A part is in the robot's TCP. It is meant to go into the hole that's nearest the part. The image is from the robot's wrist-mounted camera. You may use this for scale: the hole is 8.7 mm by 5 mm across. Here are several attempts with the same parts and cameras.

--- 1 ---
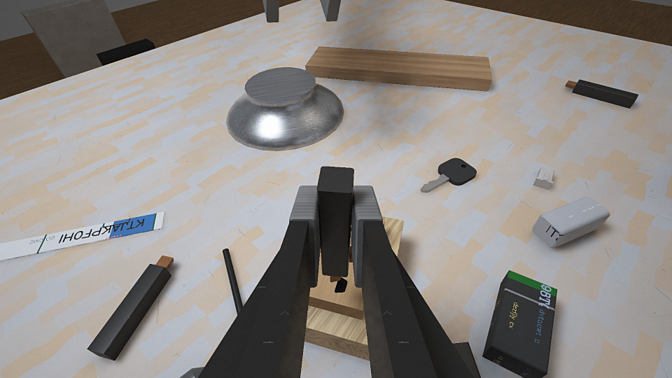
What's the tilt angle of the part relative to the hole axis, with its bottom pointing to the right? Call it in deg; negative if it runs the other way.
-2

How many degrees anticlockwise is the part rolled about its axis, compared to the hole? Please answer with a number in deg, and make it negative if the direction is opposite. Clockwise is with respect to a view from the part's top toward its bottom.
11
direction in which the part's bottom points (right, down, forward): [0.00, 0.69, 0.72]

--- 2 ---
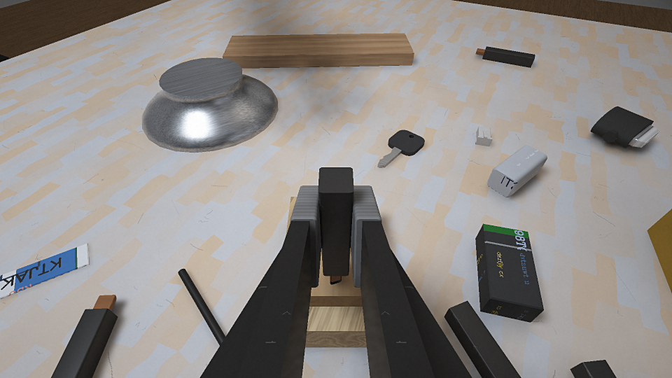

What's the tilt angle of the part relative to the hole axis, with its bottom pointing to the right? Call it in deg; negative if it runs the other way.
0

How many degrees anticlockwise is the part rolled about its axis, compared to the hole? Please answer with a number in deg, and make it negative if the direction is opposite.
0
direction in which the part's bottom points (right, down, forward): [0.00, 0.69, 0.73]

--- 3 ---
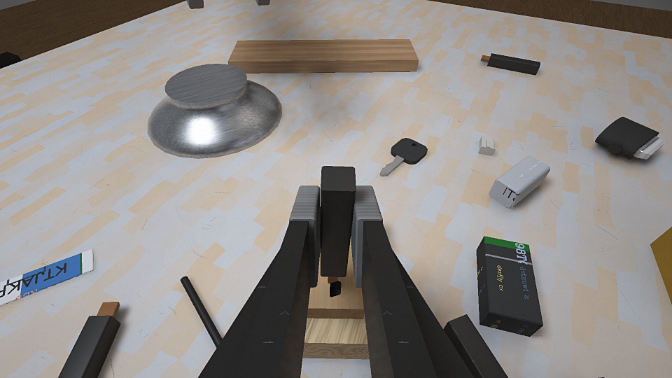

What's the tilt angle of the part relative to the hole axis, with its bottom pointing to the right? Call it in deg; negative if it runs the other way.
-2

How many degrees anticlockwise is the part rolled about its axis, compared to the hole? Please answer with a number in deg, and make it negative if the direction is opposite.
1
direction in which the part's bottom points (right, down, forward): [-0.04, 0.70, 0.71]

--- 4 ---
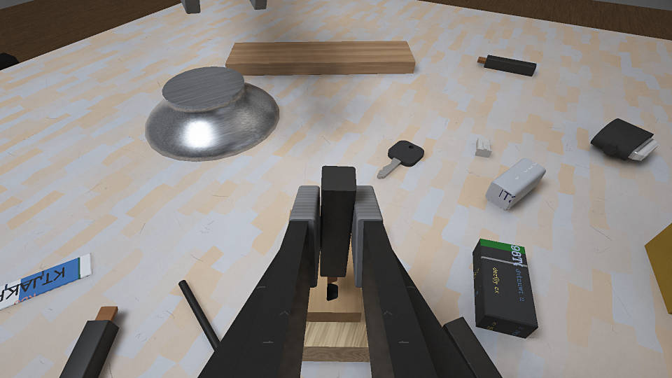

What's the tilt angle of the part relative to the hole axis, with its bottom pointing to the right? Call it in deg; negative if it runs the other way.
-2

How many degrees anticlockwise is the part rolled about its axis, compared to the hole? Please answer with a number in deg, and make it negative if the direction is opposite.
1
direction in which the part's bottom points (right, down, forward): [-0.04, 0.71, 0.71]

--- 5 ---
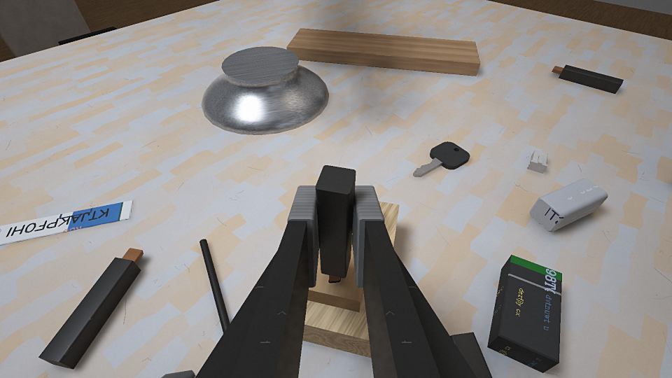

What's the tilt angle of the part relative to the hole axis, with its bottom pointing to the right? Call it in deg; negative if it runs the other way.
0

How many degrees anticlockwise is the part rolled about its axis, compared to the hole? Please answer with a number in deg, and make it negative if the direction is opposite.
0
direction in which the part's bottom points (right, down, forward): [0.00, 0.69, 0.72]

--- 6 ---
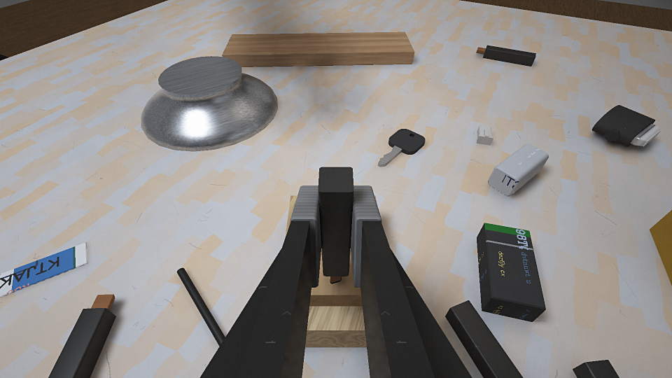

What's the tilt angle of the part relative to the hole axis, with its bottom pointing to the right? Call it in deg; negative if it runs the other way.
0

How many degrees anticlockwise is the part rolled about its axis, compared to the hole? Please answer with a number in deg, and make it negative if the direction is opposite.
0
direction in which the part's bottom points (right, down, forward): [0.00, 0.69, 0.72]
